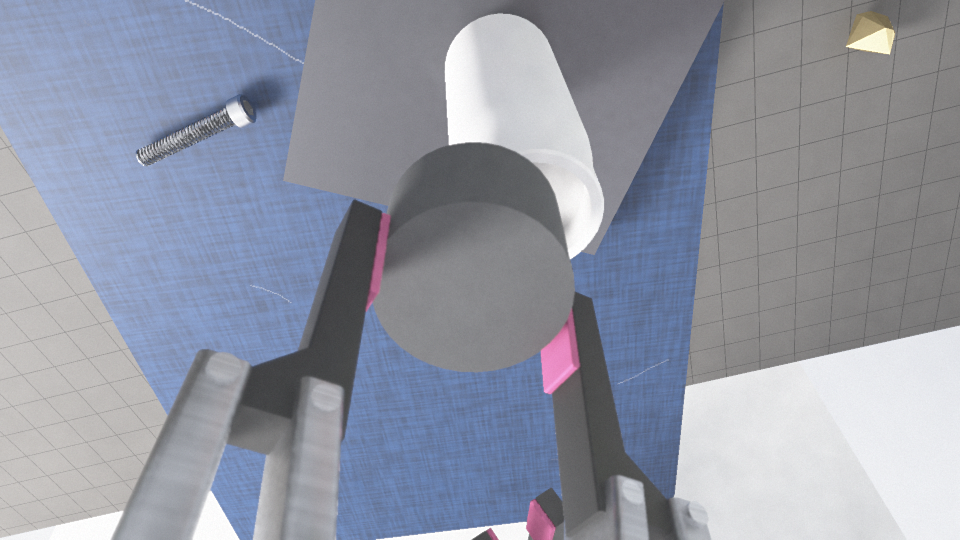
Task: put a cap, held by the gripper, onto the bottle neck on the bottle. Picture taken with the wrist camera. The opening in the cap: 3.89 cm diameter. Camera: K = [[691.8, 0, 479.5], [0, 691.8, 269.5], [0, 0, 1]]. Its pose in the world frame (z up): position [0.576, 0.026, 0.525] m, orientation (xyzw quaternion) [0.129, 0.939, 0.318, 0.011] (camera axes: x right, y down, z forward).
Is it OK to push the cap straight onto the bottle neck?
No. Swing the cap's tail end 2 deg right and 6 deg farther from the camera, pivoting on its leading end. Move the cap 15.1 mm right and 7.2 mm farther from the camera. Then push it straight on.
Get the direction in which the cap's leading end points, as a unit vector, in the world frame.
[-0.03, 0.10, -0.99]
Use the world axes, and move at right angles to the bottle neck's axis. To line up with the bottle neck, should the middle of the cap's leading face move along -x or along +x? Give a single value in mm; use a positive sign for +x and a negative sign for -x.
-14.4
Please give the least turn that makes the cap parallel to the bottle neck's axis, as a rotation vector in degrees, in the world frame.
[-6, -2, 0]
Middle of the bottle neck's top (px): [532, 215]
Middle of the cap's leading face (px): [473, 222]
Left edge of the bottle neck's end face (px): [464, 226]
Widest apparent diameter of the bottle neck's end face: 139 px
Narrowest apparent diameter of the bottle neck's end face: 115 px
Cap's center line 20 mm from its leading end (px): [473, 264]
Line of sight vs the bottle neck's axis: 33 deg
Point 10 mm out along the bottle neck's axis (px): [537, 236]
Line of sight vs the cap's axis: 28 deg
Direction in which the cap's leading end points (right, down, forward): [0.00, -0.53, 0.85]
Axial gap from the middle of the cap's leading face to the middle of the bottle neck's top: 9.7 mm
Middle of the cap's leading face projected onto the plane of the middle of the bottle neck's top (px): [471, 201]
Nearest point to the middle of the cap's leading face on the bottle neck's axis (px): [537, 236]
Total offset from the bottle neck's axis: 16.8 mm
